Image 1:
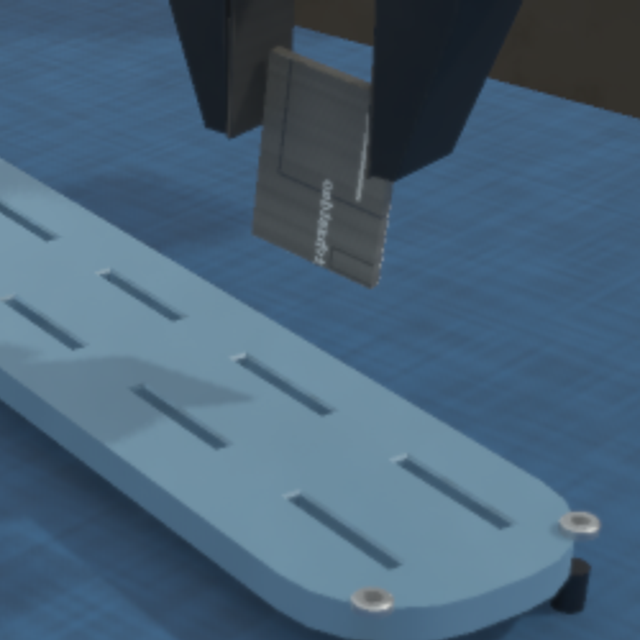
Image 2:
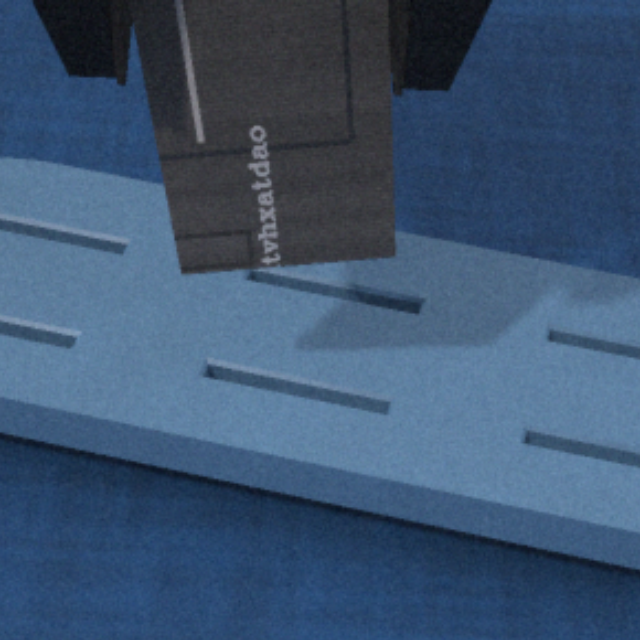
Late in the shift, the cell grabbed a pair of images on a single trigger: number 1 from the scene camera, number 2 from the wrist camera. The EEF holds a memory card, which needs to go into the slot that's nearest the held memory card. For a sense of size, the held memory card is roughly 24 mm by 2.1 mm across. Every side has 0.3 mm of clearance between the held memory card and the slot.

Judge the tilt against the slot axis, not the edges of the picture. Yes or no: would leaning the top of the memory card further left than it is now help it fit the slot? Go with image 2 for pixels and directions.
no

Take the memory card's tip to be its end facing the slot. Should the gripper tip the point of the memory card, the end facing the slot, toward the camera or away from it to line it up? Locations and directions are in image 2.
Away from it

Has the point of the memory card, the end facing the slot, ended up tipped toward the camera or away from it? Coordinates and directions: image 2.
Toward the camera

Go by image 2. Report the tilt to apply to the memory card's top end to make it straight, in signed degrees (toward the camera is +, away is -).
+4°

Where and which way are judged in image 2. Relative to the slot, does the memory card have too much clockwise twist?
No.

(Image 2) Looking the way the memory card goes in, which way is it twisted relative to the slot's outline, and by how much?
Counterclockwise, 16°

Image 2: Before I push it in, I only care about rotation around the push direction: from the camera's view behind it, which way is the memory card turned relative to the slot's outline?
Counterclockwise

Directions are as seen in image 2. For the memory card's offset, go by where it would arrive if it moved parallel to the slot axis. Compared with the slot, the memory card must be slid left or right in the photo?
Right

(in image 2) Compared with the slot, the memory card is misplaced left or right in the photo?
Left

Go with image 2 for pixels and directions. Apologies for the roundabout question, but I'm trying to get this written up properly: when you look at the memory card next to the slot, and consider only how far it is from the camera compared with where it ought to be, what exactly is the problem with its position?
It's too close to the camera
